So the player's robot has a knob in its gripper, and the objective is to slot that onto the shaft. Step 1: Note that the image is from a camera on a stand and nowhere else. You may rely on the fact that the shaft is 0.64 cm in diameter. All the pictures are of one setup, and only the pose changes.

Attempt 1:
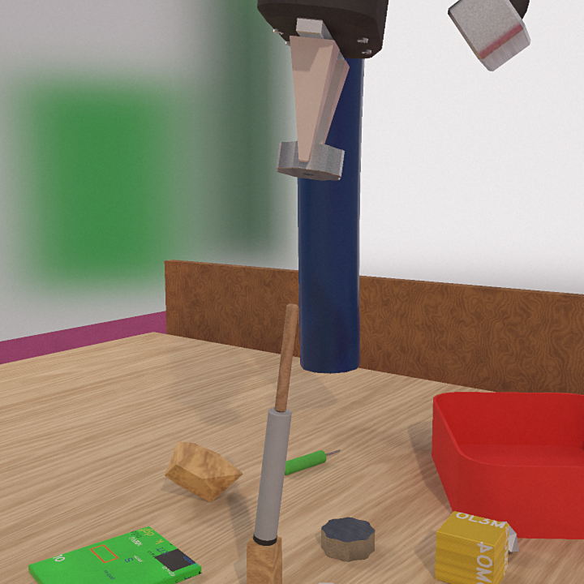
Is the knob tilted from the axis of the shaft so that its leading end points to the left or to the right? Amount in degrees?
Left, 1 deg
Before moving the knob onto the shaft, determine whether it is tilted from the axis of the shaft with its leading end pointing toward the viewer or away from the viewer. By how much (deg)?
Toward, 9 deg
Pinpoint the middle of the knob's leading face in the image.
(308, 174)
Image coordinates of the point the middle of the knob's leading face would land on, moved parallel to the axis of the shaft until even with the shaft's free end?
(292, 304)

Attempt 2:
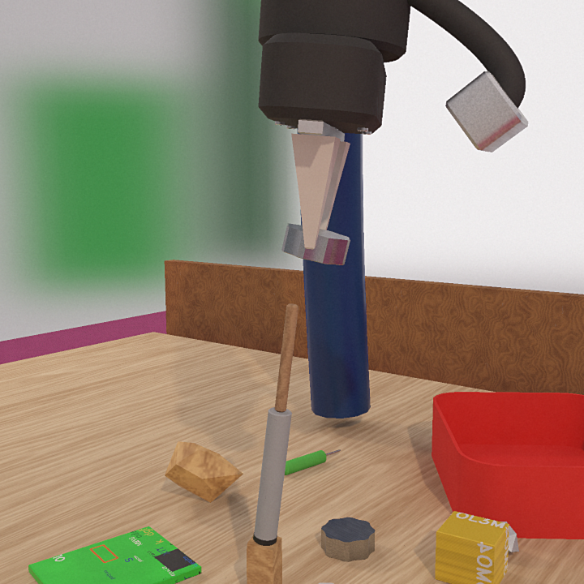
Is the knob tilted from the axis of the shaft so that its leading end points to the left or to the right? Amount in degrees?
Left, 6 deg
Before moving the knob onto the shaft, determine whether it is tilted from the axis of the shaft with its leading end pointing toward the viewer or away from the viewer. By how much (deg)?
Away, 1 deg
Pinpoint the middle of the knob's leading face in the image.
(312, 256)
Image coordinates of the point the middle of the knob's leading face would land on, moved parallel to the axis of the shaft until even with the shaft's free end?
(306, 306)

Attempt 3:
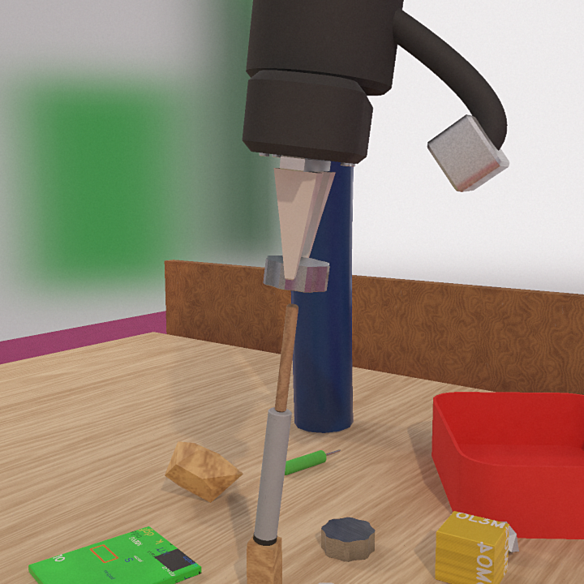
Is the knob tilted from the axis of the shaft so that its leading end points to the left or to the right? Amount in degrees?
0 deg
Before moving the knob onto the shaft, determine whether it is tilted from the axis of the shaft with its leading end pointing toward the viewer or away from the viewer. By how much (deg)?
0 deg
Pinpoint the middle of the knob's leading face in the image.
(295, 285)
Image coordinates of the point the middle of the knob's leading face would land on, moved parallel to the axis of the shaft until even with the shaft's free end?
(292, 304)
